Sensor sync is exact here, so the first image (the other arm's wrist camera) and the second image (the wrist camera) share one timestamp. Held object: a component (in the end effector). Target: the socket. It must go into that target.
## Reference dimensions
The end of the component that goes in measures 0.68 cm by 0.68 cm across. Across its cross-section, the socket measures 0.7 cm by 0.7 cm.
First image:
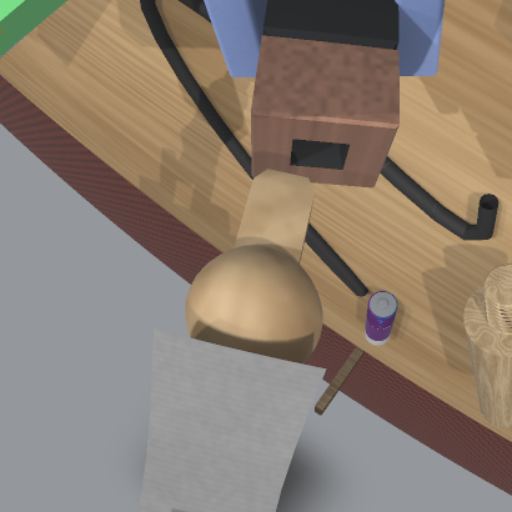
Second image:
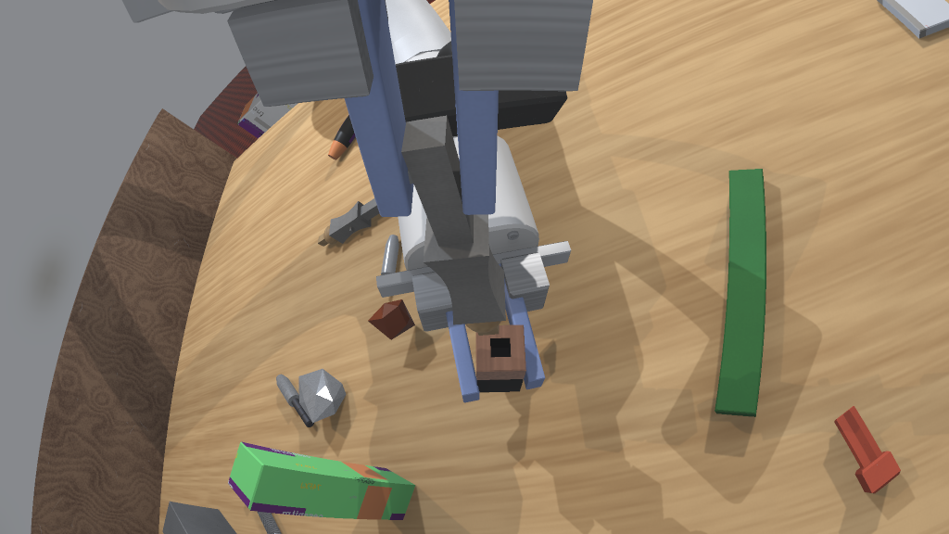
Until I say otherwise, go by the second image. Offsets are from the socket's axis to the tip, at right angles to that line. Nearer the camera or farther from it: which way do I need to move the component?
Nearer the camera.
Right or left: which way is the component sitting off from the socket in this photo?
left
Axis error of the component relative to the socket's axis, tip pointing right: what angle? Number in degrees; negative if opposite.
9.0
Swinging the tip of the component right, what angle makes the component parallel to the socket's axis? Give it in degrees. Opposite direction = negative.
-9.0
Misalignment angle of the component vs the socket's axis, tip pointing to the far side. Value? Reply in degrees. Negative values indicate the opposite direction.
-3.5
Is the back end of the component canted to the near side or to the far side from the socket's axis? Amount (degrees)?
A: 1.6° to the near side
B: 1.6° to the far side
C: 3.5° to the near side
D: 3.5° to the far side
D
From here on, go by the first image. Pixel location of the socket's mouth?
[318, 155]
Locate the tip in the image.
[287, 183]
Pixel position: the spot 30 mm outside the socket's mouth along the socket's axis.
[307, 399]
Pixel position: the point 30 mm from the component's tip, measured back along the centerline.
[224, 448]
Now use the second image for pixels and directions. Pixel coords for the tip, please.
[489, 328]
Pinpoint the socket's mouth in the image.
[500, 347]
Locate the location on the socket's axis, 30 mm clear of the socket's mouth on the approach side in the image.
[503, 313]
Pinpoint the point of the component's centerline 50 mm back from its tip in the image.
[460, 241]
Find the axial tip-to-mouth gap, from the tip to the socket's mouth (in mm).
6 mm
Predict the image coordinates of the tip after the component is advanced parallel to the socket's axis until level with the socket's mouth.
[489, 335]
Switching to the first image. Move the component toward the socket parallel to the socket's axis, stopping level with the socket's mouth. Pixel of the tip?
[291, 134]
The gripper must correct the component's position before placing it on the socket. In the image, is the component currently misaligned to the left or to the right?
To the left
